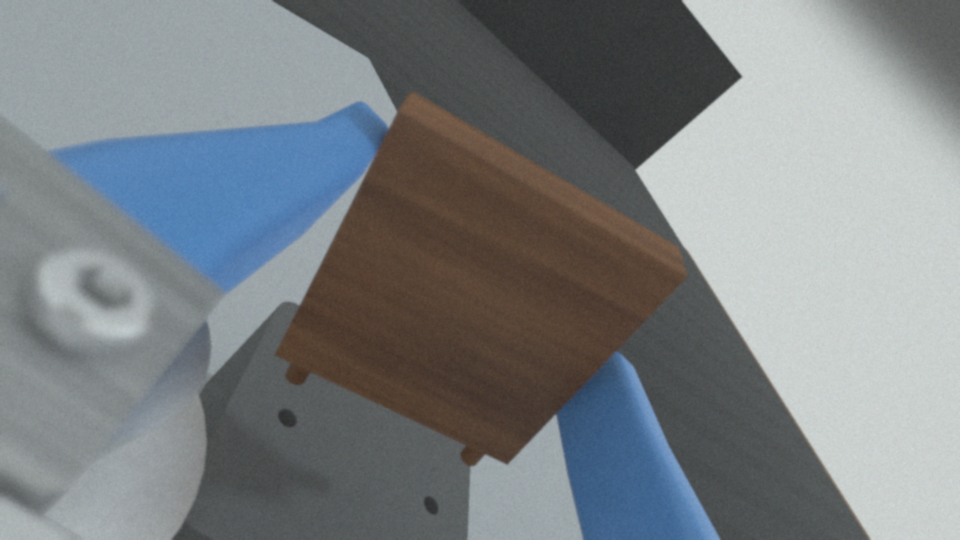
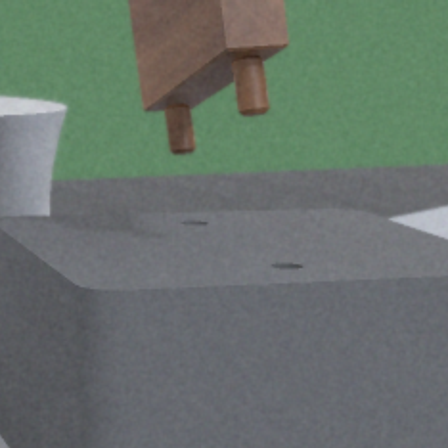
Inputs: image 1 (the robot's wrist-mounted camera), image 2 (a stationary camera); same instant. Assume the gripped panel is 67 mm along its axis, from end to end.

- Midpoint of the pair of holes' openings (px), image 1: (363, 463)
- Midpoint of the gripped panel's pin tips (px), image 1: (383, 419)
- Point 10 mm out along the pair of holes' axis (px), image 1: (389, 442)
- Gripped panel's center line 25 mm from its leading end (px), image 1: (435, 346)
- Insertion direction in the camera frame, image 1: [-0.68, 0.61, 0.40]
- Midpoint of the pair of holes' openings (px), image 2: (236, 242)
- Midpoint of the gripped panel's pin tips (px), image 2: (215, 135)
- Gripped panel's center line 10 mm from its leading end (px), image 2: (207, 71)
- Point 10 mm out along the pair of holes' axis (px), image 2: (237, 178)
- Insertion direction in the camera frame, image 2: [-0.04, 0.95, 0.30]
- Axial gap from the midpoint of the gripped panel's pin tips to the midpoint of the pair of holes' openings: 0.016 m
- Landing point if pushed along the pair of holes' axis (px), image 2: (214, 237)
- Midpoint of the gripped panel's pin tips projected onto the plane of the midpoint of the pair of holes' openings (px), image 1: (340, 456)

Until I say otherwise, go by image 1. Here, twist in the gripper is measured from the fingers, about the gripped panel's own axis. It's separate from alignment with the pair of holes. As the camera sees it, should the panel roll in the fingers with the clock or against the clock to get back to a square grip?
with the clock

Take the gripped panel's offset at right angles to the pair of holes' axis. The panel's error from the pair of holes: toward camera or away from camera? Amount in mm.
Toward camera, 4 mm.

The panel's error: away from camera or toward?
Toward the camera.

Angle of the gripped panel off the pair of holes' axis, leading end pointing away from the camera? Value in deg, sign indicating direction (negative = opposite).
10

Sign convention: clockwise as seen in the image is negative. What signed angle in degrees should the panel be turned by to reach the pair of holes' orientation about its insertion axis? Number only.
3

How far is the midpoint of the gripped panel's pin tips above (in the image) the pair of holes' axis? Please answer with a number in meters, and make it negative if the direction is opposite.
0.005

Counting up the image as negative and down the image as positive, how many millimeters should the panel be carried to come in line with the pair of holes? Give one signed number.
+5 mm

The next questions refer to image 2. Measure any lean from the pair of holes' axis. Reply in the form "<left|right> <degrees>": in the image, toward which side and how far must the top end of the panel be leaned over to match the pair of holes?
right 8

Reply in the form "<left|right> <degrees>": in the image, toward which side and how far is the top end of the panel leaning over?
left 8
